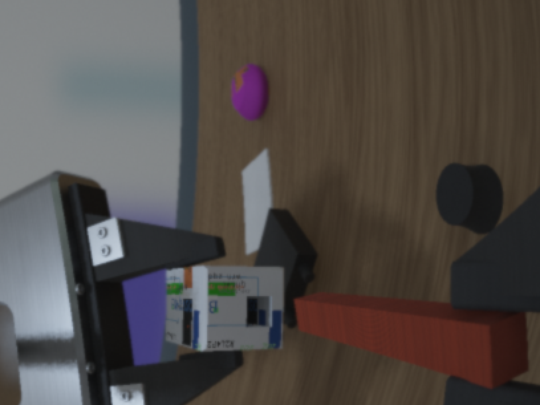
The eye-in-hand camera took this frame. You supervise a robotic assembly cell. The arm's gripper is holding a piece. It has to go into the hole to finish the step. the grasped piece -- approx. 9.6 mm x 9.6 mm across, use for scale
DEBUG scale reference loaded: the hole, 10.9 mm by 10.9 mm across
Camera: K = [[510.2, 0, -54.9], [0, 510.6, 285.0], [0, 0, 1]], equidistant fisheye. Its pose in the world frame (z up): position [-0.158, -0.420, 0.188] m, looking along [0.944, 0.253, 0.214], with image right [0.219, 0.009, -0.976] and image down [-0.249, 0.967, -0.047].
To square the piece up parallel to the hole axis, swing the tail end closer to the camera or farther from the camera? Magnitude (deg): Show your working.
Tip at [309, 311]
50 mm back along its center line: [394, 326]
If it were straight, that would be at [426, 319]
The difference has a component of 27.8 px closer to the camera
At about 2.74 px/mm, that's 27.8 / 2.74 = 10.1 mm
Its tail end leans asin(10.1 / 50) = 12° that way, so its tip points farther from the camera
Answer: farther, 12°
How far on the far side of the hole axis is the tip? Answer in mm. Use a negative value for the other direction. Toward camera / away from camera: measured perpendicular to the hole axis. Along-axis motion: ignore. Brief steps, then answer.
Tip at [309, 311], hole at [259, 311]
Gap along the axis ≈ 28.8 mm
Pushed straight in, it lands at [264, 307]
Its miss has a component of 5.0 px farther from the camera
Scale that way ≈ 2.31 px/mm
Offset = 5.0 / 2.31 = 2.2 mm
Answer: 2.2
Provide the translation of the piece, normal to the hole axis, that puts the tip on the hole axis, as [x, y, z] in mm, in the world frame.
[-0.6, 1.3, 2.2]
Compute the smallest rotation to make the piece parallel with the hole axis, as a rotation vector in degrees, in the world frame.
[3, -11, 2]
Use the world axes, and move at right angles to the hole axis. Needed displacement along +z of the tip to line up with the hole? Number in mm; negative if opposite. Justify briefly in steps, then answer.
Move down in the image ≈ 1.4 mm, along [-0.26, 0.96, 0.03]
Move farther from the camera ≈ -2.2 mm, along [0.11, 0.06, -0.99]
z: 1.4 × 0.03 + -2.2 × -0.99 = 2.2 mm
Answer: 2.2
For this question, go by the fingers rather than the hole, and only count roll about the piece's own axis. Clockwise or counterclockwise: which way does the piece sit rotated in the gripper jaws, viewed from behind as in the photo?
Counterclockwise
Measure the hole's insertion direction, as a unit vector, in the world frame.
[0.96, 0.26, 0.13]
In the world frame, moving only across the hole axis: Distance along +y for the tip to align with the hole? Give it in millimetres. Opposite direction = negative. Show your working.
Move down in the image ≈ 1.4 mm, along [-0.26, 0.96, 0.03]
Move farther from the camera ≈ -2.2 mm, along [0.11, 0.06, -0.99]
y: 1.4 × 0.96 + -2.2 × 0.06 = 1.2 mm
Answer: 1.2
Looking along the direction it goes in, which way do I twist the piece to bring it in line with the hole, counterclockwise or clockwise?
Twist it 13° clockwise.
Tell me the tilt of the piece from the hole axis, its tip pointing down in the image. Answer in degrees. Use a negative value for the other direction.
-2
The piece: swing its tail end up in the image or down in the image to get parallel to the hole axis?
up
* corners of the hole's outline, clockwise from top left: [246, 296], [272, 295], [271, 327], [246, 327]
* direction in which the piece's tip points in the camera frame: [0.29, -0.02, 0.96]
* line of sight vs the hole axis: 30°
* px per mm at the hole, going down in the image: 2.9
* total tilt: 12°
